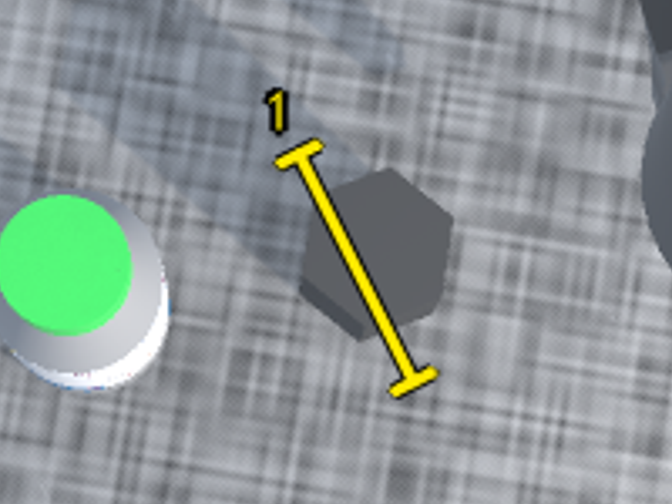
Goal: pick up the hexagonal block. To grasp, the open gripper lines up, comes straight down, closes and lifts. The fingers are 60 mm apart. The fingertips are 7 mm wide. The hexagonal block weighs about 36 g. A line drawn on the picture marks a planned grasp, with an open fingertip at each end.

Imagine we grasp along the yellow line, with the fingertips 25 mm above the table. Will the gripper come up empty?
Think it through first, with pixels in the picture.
Open fingertips: (298, 154) and (413, 381)
Way in: clear.
The fingers overlap it by 19 mm from their tips.
Width at the pads: 32 mm
Once gripped, the pads press on it head-on.
Weight: about 36 g
Center of mass: (374, 256), 5 mm horizontally from the middle of where it's gripped
The pads can hold that.
Answer: No.
